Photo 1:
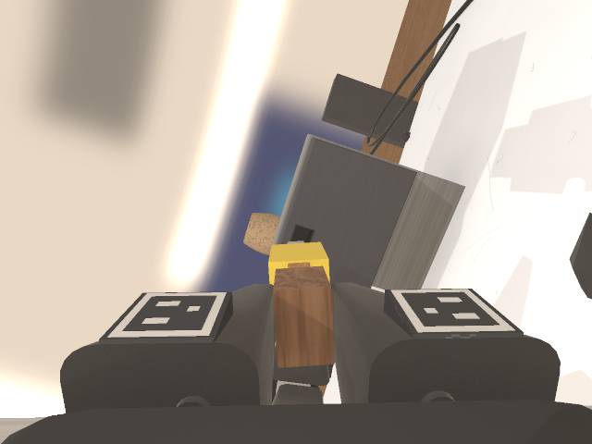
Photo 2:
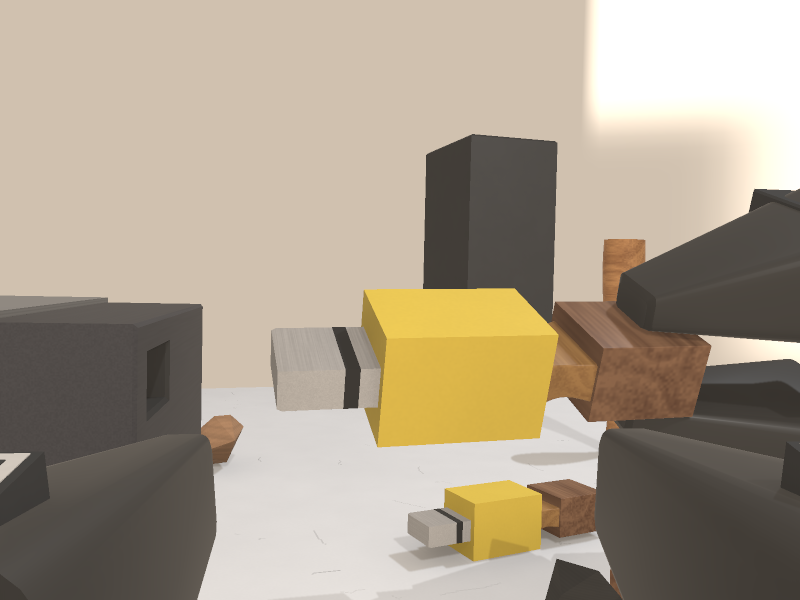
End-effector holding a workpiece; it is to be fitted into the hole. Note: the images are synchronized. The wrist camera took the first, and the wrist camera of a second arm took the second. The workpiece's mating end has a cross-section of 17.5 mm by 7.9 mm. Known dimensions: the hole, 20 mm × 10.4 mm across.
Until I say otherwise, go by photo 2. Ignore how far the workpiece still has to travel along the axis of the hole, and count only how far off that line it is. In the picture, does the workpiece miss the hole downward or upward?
It misses upward in the picture.

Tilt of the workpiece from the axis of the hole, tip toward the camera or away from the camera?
toward

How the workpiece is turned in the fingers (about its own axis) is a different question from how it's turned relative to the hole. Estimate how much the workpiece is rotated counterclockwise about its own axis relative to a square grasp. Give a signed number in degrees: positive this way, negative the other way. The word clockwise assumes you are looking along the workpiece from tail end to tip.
3

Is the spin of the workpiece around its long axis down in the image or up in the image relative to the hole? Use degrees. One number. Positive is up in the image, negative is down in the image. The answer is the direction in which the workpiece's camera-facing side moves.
-21

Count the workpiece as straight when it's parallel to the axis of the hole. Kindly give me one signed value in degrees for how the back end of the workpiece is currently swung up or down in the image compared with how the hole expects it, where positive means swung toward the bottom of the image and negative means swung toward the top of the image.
-2°

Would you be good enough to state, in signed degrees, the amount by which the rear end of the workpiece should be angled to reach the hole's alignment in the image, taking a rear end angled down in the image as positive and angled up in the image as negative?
+2°
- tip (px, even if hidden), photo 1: (296, 257)
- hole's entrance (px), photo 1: (299, 244)
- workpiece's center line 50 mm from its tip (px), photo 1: (300, 290)
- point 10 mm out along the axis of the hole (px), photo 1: (300, 250)
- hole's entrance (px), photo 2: (159, 377)
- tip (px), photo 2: (273, 368)
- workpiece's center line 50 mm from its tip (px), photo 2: (526, 360)
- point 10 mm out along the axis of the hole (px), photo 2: (215, 377)
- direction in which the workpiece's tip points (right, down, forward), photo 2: [-0.97, 0.01, -0.24]
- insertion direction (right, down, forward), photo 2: [-0.99, -0.02, -0.13]
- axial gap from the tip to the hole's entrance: 20.6 mm
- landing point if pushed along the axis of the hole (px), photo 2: (158, 367)
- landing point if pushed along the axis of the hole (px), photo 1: (296, 245)

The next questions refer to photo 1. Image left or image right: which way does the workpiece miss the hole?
Image left

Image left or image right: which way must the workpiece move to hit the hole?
Image right

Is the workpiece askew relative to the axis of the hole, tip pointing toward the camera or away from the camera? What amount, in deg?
away, 6°
